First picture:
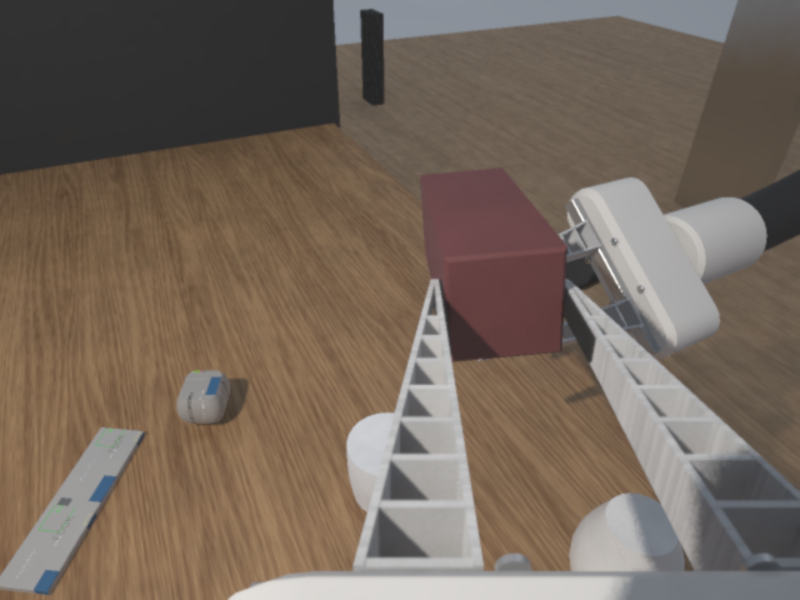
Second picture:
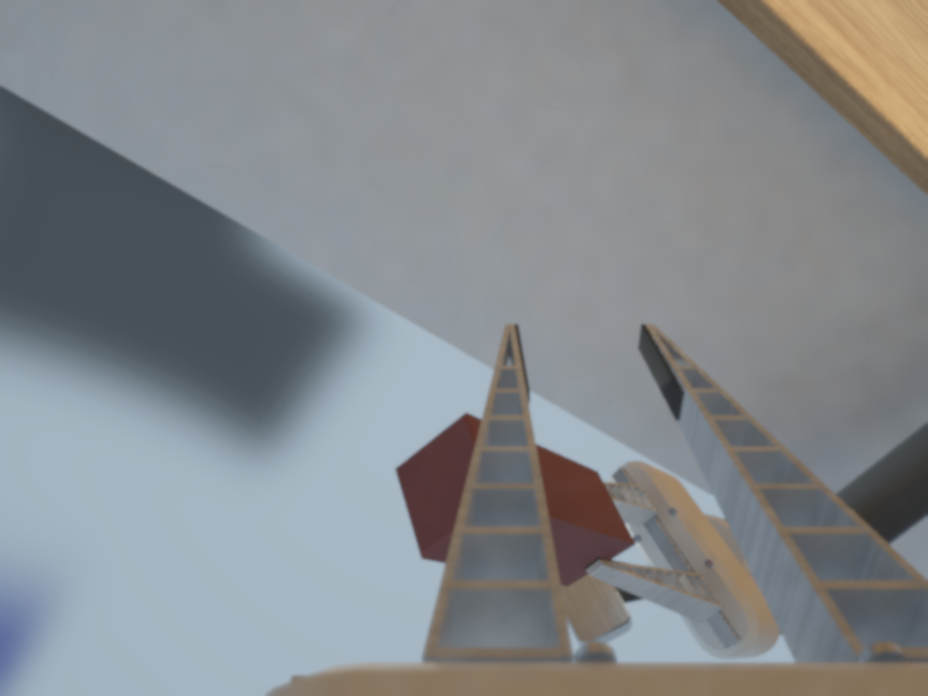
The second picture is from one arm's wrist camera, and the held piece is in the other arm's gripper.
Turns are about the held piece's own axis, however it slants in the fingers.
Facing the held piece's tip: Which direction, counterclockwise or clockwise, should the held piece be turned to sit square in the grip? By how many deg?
5 deg counterclockwise
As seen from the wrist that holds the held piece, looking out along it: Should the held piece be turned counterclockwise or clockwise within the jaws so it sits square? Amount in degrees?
5 deg clockwise
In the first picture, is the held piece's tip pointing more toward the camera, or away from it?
Away
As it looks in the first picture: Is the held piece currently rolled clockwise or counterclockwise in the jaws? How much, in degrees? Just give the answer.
5 deg counterclockwise
